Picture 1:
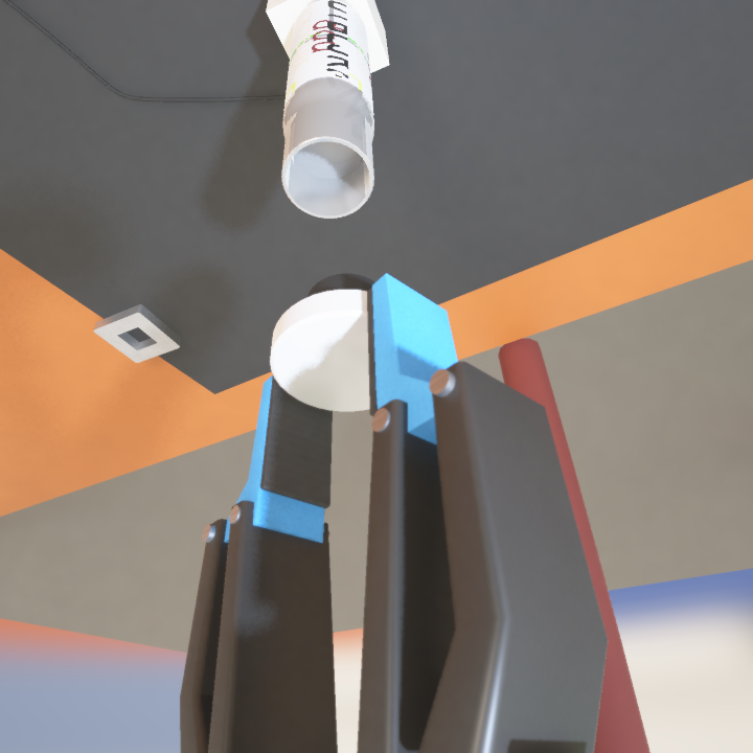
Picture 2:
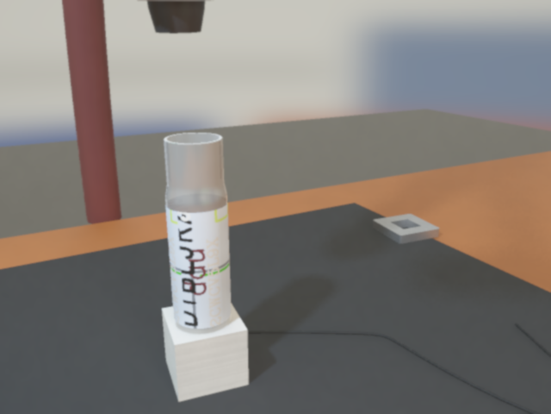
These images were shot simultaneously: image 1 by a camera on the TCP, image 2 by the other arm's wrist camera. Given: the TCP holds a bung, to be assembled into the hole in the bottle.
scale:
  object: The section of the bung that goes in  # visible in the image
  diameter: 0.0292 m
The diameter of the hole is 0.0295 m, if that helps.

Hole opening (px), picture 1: (328, 181)
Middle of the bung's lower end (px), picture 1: (346, 304)
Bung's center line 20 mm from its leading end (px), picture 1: (347, 355)
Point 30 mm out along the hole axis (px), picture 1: (327, 237)
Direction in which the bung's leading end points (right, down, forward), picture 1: [-0.03, -0.77, 0.64]
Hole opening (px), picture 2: (193, 137)
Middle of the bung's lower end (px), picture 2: (178, 31)
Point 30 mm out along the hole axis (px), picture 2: (190, 82)
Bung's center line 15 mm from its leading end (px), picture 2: (176, 1)
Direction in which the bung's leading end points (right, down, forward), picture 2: [0.00, 0.93, 0.38]
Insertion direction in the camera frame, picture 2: [0.00, 0.95, 0.32]
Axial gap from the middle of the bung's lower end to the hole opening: 55.7 mm
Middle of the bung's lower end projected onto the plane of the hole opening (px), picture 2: (184, 136)
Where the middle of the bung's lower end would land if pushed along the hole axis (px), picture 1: (344, 191)
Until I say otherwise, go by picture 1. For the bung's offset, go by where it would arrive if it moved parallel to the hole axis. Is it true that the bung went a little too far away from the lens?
Yes
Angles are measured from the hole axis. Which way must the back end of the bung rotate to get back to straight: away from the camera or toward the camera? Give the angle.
Away from the camera, 3°
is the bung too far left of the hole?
no
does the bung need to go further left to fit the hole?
yes
